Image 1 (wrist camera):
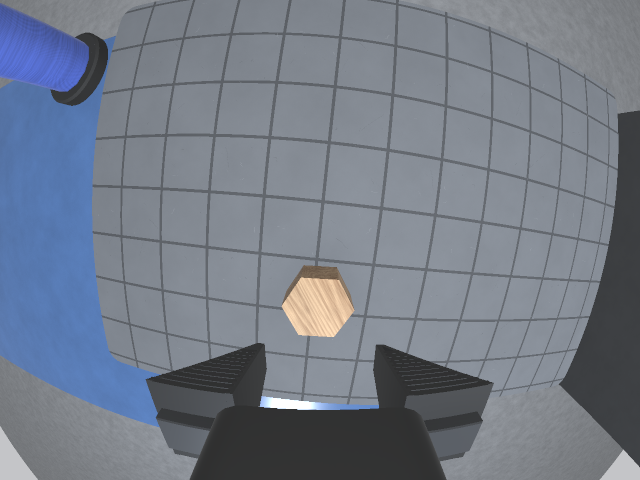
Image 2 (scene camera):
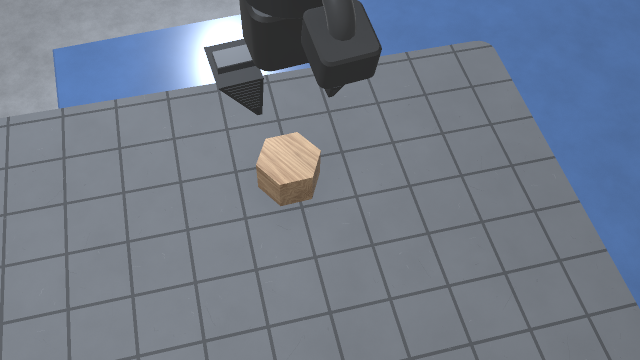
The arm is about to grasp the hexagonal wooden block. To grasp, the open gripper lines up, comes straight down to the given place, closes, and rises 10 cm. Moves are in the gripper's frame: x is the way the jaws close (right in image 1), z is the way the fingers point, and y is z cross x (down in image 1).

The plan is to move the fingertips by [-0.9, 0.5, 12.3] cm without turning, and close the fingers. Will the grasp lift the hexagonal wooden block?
No.
